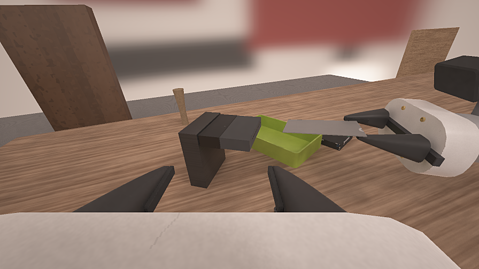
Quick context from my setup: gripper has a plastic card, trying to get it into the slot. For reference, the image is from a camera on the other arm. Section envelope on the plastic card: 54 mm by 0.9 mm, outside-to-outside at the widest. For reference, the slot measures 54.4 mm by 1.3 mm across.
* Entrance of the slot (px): [256, 129]
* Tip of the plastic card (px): [285, 125]
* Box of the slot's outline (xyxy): [252, 122, 260, 139]
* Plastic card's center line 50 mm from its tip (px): [326, 126]
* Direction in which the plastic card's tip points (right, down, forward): [-0.92, -0.06, 0.38]
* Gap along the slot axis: 3.8 cm
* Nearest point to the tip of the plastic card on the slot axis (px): [284, 132]
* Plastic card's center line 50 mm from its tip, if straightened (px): [326, 128]
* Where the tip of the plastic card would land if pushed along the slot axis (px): [257, 123]
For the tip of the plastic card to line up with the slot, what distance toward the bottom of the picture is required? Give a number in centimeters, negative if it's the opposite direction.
0.9
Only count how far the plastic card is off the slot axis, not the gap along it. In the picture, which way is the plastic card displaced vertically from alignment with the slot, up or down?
Up
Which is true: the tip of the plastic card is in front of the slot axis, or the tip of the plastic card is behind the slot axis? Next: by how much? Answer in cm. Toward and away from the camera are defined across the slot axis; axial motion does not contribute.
Can't tell exactly from this view: somewhere between 1.3 cm in front and 1.7 cm behind. A closer look or another angle would help.
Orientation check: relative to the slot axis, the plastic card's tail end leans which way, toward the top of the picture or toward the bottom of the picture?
Up
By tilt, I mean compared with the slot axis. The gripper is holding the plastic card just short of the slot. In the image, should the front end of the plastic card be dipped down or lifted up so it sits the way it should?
up
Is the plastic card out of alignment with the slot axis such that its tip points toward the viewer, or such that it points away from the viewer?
Away
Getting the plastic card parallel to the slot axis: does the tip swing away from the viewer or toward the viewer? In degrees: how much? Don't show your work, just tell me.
Toward, 5°
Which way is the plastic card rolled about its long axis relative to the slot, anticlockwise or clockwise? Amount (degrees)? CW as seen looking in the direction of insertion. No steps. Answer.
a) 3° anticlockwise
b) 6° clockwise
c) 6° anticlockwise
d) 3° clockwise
b
